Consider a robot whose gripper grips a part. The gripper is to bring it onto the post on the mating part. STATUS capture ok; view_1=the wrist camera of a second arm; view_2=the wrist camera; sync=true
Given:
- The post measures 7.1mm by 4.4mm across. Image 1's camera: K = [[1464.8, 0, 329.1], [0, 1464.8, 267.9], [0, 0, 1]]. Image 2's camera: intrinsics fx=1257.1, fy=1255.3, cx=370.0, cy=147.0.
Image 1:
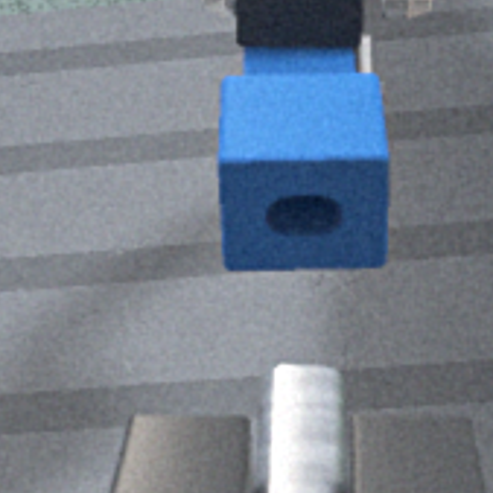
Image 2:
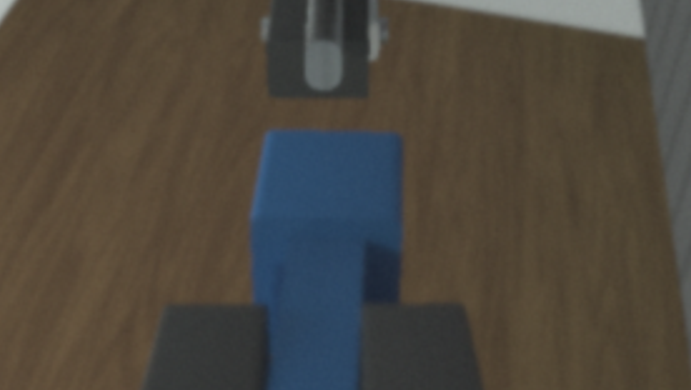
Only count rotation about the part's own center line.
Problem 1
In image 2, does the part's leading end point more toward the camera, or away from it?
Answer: away
